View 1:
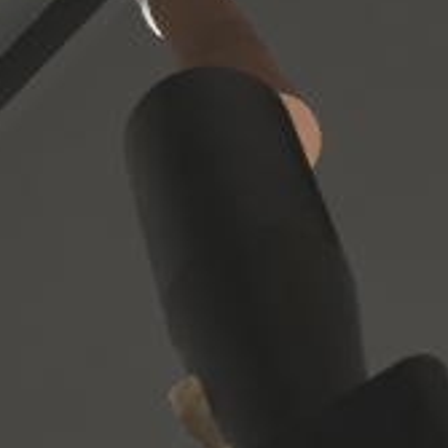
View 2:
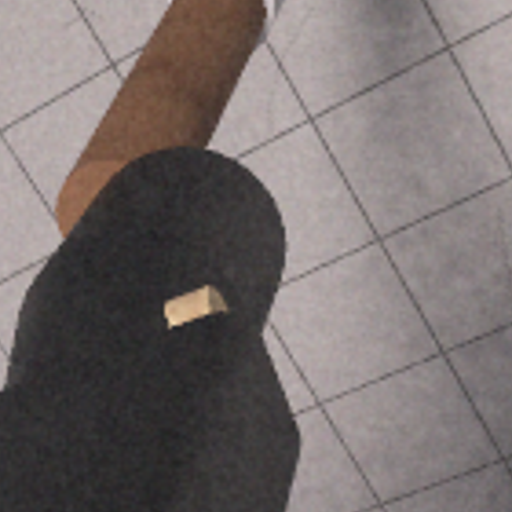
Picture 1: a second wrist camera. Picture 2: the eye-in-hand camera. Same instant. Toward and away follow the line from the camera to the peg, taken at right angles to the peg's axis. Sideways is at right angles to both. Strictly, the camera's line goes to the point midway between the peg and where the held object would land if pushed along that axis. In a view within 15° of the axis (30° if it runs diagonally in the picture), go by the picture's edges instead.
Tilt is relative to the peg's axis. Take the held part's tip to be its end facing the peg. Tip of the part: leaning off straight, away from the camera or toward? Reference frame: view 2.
Away
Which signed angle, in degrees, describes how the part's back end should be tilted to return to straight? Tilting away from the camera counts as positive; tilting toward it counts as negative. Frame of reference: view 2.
+11°
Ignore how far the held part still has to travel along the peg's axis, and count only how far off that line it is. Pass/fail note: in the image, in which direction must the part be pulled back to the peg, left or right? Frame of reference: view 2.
Left
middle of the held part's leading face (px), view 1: (210, 146)
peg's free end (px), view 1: (273, 142)
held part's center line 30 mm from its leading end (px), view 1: (291, 396)
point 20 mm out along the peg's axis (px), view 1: (337, 246)
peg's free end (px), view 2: (111, 215)
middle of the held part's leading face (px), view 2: (183, 249)
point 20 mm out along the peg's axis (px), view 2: (33, 360)
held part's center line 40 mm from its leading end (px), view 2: (64, 475)
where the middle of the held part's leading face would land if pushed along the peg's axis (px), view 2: (187, 239)
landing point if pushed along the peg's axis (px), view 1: (206, 140)
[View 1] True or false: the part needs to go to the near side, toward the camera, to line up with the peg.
False
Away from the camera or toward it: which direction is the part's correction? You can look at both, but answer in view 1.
Away from the camera.
